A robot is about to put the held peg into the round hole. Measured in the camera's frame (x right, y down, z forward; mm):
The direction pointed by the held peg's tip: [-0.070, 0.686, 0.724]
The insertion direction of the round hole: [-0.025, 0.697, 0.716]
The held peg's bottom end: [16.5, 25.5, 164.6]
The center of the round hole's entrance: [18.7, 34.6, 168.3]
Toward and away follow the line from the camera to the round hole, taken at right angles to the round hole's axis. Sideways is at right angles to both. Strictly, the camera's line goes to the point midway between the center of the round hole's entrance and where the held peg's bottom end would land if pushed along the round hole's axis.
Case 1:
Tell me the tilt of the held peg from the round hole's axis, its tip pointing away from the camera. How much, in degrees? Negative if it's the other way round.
0

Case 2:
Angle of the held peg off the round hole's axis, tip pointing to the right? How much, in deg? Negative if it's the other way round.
-3

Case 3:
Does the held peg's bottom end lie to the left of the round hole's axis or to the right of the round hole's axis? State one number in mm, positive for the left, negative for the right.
3.2

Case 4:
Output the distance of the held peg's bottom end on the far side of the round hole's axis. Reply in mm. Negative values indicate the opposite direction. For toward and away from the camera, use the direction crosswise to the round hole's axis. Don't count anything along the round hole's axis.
3.3
